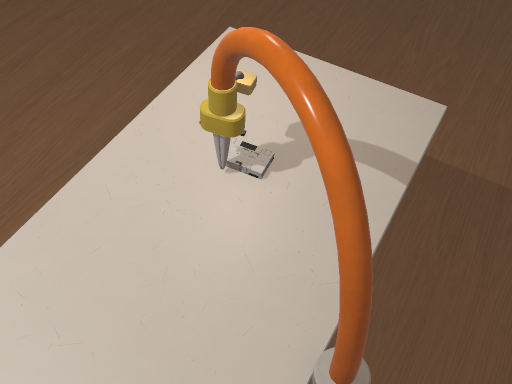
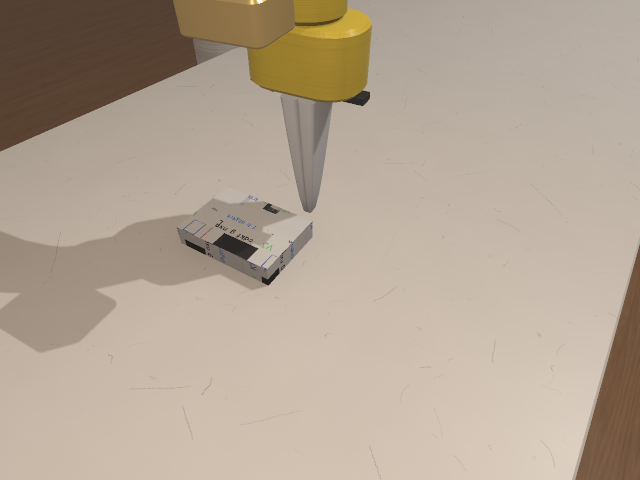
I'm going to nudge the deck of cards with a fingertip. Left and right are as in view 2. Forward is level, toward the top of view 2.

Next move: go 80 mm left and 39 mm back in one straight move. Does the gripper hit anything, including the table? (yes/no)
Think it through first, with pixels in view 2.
Path of the gripper's tip: (309, 209) to (213, 238)
Height above the table: 13 mm to 13 mm
After 13 mm, a finger hits the deck of cards at (289, 211).
Answer: yes
